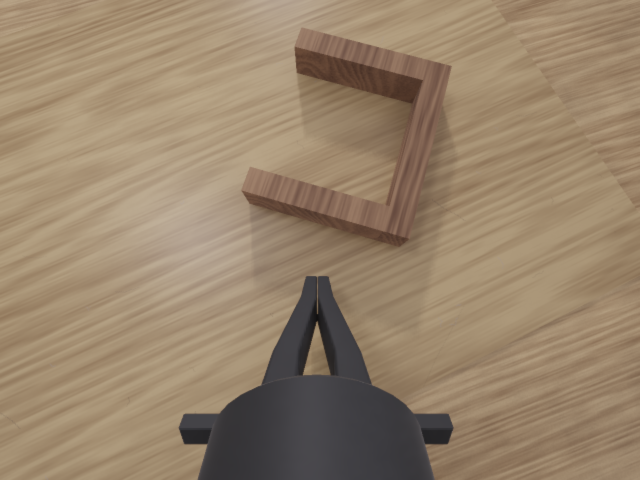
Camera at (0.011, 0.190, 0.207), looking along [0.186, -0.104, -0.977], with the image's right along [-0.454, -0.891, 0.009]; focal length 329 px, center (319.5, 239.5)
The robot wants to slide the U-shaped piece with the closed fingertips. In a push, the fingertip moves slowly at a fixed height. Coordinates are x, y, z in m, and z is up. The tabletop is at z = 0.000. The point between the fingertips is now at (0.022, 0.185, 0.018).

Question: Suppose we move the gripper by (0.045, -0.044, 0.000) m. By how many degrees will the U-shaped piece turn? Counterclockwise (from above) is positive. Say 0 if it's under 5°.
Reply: 0

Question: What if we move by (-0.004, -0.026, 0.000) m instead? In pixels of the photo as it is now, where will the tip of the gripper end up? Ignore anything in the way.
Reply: (360, 276)

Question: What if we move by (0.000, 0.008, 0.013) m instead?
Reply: (304, 294)
